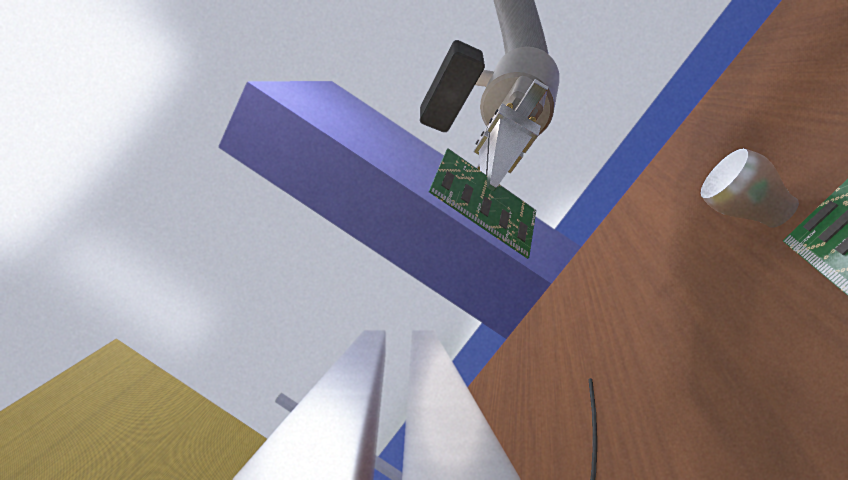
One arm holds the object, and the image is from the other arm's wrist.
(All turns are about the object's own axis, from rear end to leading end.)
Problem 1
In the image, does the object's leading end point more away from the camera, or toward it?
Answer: toward
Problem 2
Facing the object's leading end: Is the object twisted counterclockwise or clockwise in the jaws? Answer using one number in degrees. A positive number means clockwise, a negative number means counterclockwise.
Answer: 7
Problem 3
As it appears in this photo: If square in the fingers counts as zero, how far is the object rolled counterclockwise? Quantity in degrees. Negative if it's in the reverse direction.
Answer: -7
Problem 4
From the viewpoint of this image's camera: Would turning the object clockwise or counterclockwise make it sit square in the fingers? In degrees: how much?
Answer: counterclockwise, 7 deg
